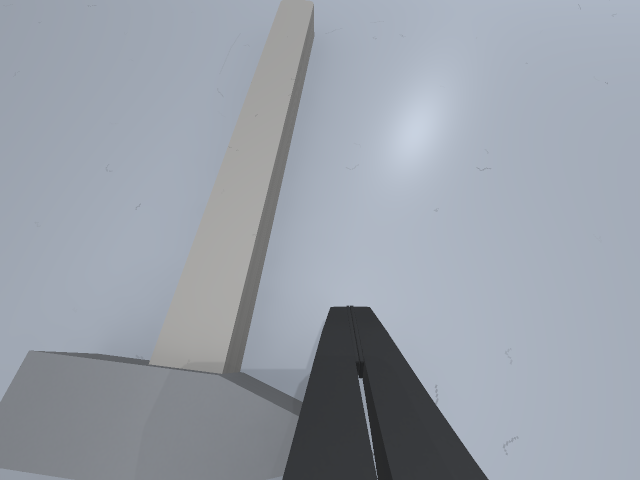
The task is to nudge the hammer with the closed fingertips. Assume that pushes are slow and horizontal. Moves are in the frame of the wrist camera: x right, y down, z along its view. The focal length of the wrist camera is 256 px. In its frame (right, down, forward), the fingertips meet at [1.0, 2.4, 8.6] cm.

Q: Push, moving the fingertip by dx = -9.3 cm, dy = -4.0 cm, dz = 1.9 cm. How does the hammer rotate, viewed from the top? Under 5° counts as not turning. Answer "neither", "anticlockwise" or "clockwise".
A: anticlockwise

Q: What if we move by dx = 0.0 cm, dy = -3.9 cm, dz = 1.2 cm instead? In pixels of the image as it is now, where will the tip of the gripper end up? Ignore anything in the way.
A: [345, 201]

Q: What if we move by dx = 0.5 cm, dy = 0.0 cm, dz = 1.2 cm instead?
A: [359, 303]

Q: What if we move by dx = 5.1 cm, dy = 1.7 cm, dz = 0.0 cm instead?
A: [501, 363]
